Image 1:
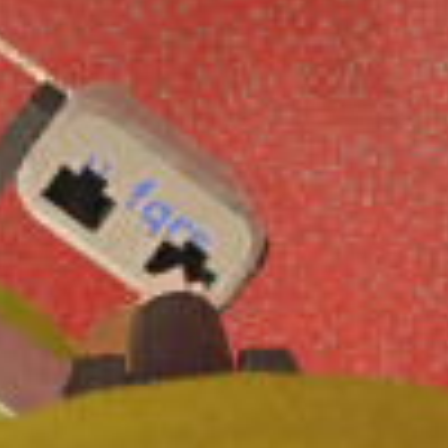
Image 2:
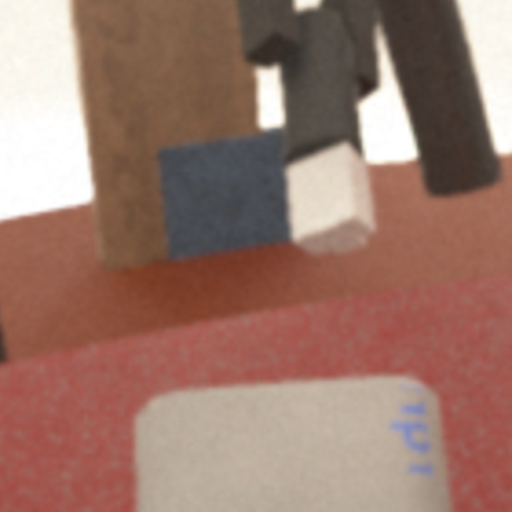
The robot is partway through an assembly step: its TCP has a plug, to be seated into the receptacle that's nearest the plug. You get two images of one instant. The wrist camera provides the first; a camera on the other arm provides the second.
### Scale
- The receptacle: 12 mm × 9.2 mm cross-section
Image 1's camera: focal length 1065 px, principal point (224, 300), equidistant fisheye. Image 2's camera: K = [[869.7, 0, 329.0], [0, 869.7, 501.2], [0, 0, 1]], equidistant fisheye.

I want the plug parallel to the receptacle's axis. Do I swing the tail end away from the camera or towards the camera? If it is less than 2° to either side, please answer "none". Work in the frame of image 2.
none
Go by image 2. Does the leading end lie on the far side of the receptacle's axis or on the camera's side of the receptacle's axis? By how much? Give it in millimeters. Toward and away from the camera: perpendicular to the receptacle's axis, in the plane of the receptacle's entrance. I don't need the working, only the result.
0.4 mm to the camera's side
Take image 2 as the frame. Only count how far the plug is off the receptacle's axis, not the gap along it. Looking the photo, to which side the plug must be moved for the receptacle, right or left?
Right
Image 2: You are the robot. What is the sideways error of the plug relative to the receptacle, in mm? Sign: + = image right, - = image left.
-2.4 mm
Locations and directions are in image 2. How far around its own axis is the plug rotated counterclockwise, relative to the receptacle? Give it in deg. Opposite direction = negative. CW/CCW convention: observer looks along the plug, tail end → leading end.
-33.2
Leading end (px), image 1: (174, 307)
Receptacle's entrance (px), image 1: (180, 272)
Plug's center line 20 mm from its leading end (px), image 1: (178, 347)
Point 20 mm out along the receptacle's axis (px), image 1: (185, 302)
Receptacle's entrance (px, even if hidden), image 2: (366, 391)
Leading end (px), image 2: (334, 237)
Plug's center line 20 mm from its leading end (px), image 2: (324, 140)
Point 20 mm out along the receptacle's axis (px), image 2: (353, 275)
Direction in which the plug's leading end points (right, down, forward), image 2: [0.08, 0.97, -0.24]
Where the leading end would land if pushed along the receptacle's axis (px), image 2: (350, 392)
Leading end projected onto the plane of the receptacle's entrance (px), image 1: (169, 265)
